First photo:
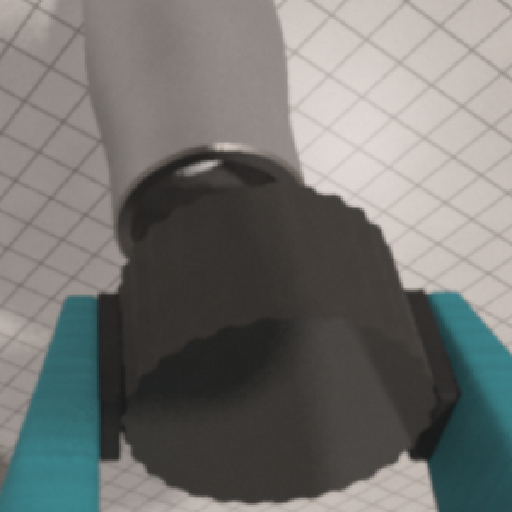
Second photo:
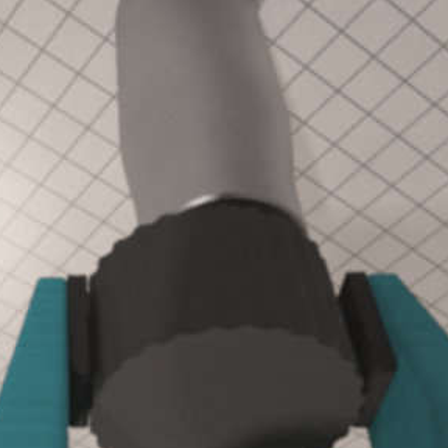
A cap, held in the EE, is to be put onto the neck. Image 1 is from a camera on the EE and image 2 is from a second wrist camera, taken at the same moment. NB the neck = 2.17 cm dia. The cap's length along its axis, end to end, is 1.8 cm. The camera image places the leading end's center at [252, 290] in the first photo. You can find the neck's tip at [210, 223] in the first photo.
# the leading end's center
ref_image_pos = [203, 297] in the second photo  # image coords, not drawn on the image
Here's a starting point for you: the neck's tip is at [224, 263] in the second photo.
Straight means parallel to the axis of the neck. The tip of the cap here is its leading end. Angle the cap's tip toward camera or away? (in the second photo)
away
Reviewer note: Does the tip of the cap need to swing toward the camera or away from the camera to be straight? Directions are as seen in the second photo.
The tip needs to swing 4° away from the camera.
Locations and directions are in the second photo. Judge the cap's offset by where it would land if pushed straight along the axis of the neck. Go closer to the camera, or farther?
Farther.
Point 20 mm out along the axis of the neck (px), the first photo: [233, 366]
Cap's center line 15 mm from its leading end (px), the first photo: [270, 400]
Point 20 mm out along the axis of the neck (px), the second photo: [243, 378]
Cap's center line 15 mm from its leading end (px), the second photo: [219, 396]
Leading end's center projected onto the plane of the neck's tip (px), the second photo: [197, 252]
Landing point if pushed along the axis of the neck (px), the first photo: [241, 234]
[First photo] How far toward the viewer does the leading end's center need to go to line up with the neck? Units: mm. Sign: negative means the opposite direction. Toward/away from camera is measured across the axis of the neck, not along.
2.6
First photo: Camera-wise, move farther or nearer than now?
Nearer
